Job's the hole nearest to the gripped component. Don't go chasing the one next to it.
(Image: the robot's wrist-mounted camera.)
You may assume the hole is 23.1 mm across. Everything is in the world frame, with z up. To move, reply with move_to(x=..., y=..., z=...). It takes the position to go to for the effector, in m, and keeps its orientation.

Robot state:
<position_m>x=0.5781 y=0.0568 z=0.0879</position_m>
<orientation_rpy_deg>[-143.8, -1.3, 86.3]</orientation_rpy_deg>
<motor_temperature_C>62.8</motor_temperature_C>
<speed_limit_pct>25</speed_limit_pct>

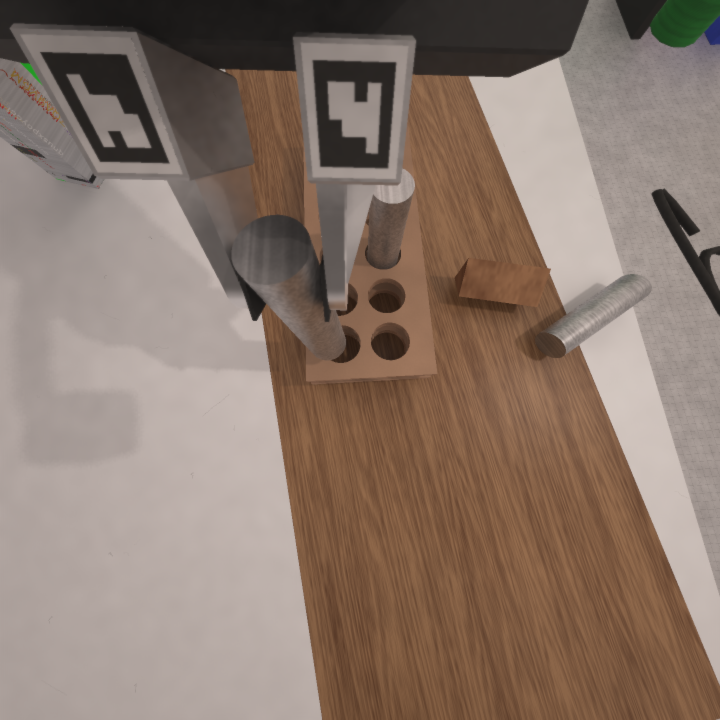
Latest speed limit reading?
25%
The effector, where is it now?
x=0.5781 y=0.0568 z=0.0879
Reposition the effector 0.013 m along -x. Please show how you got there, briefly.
Now at x=0.5781 y=0.0568 z=0.0879
Move by x=-0.0130 y=0.0000 z=0.0000
x: 0.5781 - 0.0130 = 0.5651
y: 0.0568 + 0.0000 = 0.0568
z: 0.0879 + 0.0000 = 0.0879
Final answer: move_to(x=0.5651, y=0.0568, z=0.0879)
